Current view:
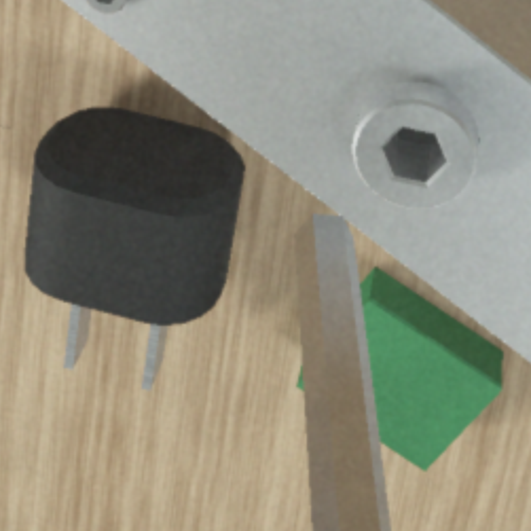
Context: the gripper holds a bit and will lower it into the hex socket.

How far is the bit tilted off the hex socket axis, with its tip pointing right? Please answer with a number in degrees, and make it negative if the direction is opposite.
-14
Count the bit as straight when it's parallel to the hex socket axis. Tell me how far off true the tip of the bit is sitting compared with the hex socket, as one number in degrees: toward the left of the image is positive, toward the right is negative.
14°
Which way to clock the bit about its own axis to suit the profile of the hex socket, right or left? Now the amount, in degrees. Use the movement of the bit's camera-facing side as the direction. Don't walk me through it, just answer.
1 degree left
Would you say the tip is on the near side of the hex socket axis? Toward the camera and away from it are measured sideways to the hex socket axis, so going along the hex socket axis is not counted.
No
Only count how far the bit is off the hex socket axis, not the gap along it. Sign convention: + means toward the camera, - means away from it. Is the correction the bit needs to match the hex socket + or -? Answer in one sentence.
The correction is +.
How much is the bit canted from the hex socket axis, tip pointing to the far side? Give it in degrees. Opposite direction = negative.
-3
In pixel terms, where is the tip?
[323, 232]
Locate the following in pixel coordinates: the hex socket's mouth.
[414, 156]
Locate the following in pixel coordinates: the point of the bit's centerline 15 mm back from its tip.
[335, 353]
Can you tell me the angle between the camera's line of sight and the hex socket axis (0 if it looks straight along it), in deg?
34
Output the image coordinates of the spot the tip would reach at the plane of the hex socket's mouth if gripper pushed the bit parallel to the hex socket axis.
[334, 190]
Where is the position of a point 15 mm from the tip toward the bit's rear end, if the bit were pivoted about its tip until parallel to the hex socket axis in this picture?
[296, 340]
